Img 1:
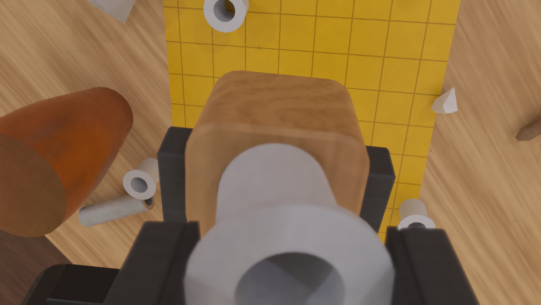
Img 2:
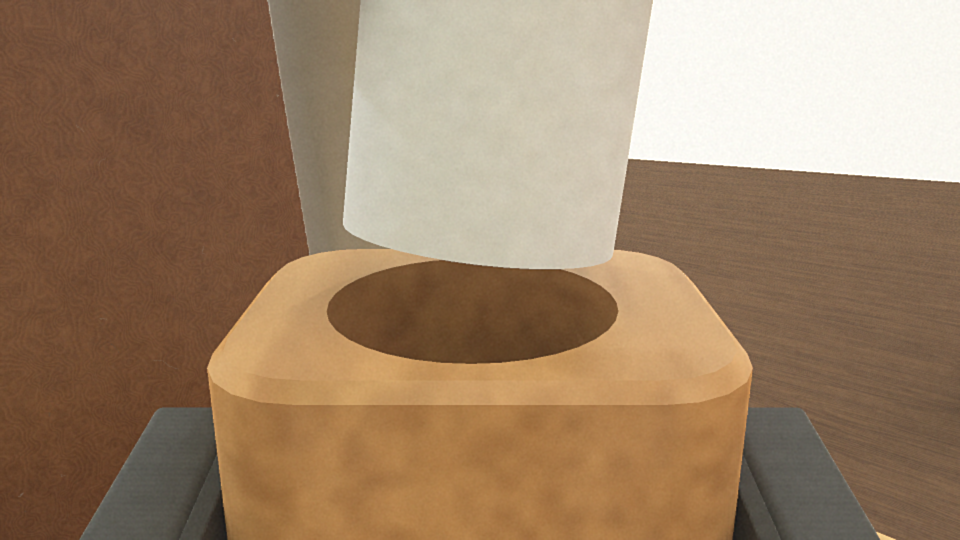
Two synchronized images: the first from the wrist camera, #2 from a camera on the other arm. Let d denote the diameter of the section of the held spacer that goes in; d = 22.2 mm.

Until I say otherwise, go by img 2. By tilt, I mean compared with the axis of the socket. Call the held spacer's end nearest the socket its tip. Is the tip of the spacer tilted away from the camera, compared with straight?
No

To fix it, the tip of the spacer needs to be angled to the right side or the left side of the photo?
It needs to be angled to the right side.

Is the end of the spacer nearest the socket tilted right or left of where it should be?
left

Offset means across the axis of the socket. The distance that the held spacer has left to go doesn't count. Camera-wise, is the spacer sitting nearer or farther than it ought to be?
farther
